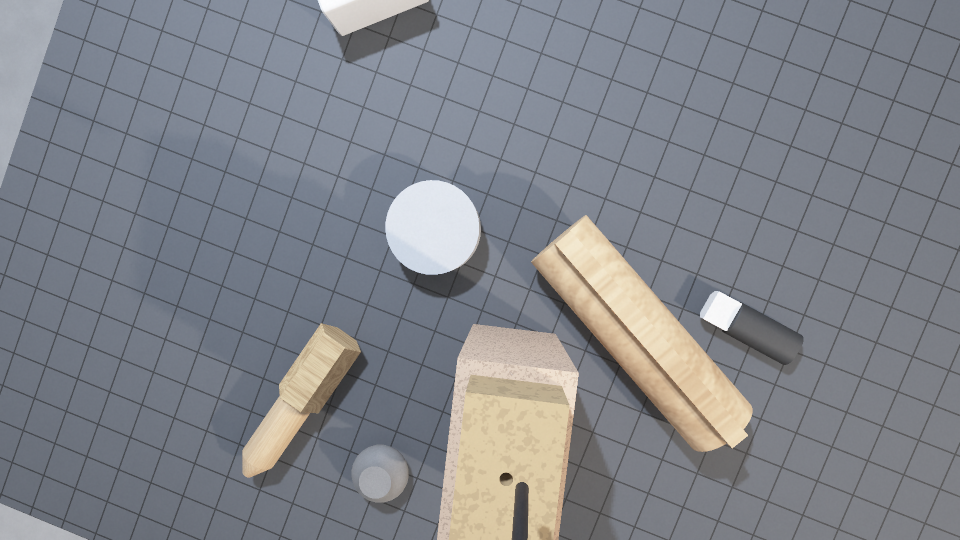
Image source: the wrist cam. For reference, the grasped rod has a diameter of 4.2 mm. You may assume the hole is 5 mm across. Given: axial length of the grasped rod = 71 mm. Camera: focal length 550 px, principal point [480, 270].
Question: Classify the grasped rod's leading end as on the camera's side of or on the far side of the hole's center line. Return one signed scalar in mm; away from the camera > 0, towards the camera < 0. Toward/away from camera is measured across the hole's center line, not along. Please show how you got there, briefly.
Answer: Tip at [522, 488], hole at [506, 479]
Gap along the axis ≈ 27.3 mm
Pushed straight in, it lands at [519, 456]
Its miss has a component of 23.2 px towards the camera
Scale that way ≈ 2.72 px/mm
Offset = 23.2 / 2.72 = 8.5 mm
Answer: -8.5
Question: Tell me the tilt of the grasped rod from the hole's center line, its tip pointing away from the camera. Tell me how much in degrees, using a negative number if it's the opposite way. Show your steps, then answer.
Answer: Tip at [522, 488]
20 mm back along its center line: [520, 524]
If it were straight, that would be at [524, 519]
The difference has a component of 4.6 px away from the camera
At about 3.56 px/mm, that's 4.6 / 3.56 = 1.3 mm
Its back end leans asin(1.3 / 20) = 4° that way, so its tip points towards the camera
Answer: -4
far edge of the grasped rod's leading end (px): [522, 494]
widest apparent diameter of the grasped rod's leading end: 14 px
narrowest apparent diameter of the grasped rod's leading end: 13 px
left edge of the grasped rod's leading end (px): [515, 488]
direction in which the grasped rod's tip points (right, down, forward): [0.10, -0.10, 0.99]
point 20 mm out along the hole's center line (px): [506, 504]
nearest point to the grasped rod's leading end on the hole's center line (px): [506, 515]
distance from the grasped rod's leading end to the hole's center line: 10.0 mm
